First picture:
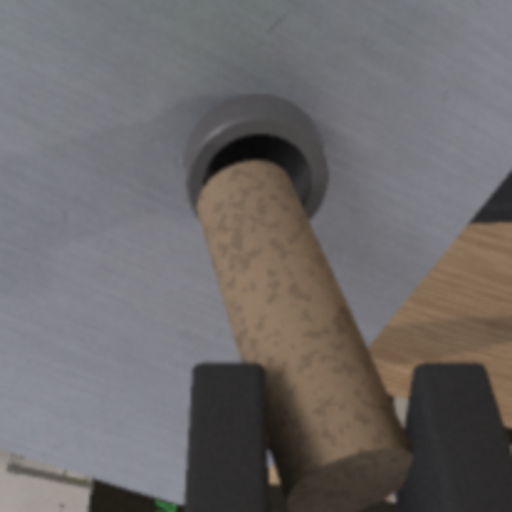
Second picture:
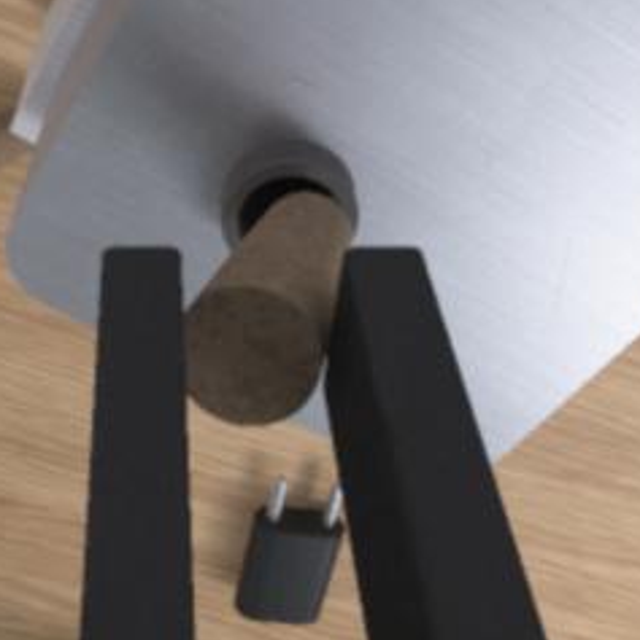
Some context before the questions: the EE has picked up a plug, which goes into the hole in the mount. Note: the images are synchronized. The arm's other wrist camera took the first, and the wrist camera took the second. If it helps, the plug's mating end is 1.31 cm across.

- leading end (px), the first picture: (244, 199)
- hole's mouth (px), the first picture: (257, 185)
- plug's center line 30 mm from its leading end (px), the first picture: (321, 404)
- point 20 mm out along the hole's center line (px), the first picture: (271, 281)
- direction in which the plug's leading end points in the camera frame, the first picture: [-0.27, -0.86, 0.44]
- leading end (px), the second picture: (306, 238)
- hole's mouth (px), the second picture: (289, 222)
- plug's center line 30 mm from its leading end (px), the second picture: (264, 320)
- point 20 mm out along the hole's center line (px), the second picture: (297, 313)
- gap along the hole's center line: 3.4 mm
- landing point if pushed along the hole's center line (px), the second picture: (304, 224)
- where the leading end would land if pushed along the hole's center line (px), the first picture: (242, 184)

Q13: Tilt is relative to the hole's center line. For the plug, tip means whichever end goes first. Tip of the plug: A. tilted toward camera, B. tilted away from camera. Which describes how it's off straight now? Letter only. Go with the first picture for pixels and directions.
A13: A

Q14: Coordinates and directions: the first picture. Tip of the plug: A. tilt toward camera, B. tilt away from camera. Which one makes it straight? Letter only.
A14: B

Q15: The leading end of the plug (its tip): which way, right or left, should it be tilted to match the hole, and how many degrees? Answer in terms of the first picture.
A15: Right, 10°

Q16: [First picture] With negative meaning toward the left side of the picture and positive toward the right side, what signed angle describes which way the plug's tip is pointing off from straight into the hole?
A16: -10°

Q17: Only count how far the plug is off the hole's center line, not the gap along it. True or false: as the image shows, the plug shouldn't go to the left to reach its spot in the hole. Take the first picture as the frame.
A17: True

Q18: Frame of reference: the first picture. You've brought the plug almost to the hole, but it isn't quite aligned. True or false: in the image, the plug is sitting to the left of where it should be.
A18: True

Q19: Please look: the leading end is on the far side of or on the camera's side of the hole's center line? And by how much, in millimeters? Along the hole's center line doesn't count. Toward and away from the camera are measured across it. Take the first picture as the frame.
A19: camera's side, 0.5 mm

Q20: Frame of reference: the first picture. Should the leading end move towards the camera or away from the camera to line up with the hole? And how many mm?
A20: away, 0.5 mm

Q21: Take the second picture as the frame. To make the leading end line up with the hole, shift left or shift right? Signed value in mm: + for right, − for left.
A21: -1.8

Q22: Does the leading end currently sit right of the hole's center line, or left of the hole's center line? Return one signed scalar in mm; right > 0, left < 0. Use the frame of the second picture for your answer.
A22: +1.8
